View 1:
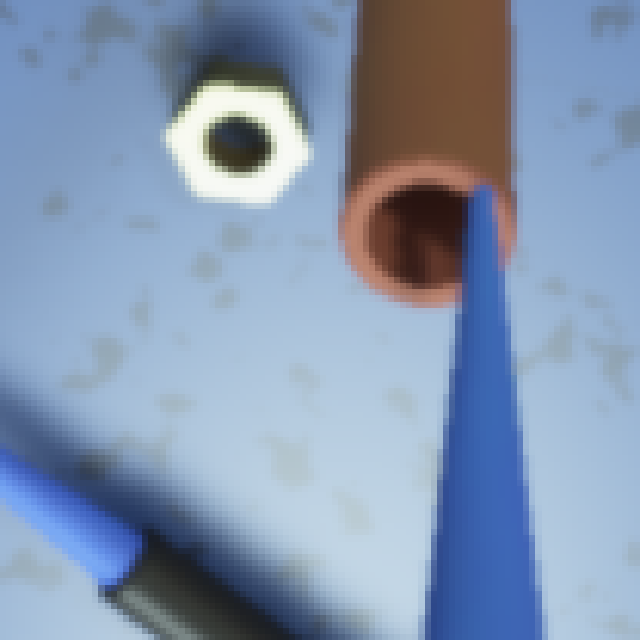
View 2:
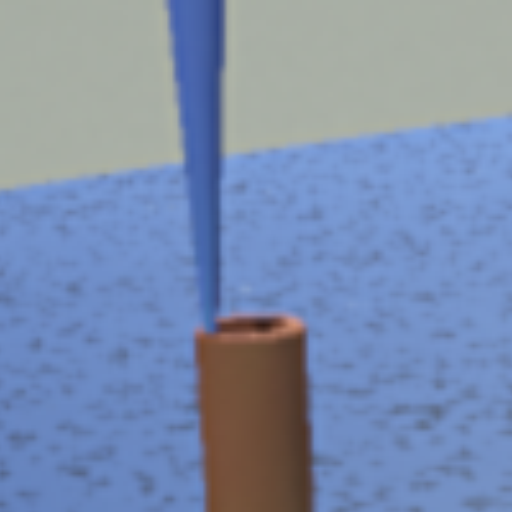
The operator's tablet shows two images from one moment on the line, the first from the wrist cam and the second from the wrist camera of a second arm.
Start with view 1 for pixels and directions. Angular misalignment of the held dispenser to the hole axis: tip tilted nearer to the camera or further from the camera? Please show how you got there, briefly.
If it were straight, the held dispenser would be seen about 31° from end-on
It's seen about 37° from end-on
Its tail end leans 37 - 31 = 6° further from the camera, so its tip points nearer to the camera
Answer: nearer

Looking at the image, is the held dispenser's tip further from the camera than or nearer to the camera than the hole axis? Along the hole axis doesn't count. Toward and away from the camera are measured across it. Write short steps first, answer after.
View 1: tip at [482, 194], hole at [427, 236]
View 2: tip at [210, 331], hole at [249, 325]
Let g be the gap along the axis, d the offset away from view 1's camera, and s the offset to the right in view 1
s ≈ 3.4 mm
In view 1 it looks -2.7 mm out along the axis: 0.53 g + 0.85 d - 0.02 s = -2.7
In view 2 it looks -0.4 mm out along the axis: 0.98 g + 0.21 d + 0.03 s = -0.4
Solving: g = 0.2 mm, d = -3.2 mm
Answer: nearer
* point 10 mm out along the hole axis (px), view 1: [424, 324]
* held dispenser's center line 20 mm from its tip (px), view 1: [482, 405]
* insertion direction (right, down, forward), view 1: [0.00, -0.65, 0.76]
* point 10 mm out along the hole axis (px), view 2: [244, 226]
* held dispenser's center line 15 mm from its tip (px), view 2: [203, 179]
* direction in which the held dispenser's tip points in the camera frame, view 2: [0.04, 0.99, 0.16]
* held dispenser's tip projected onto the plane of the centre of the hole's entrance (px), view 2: [211, 333]
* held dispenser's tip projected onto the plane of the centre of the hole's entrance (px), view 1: [482, 192]
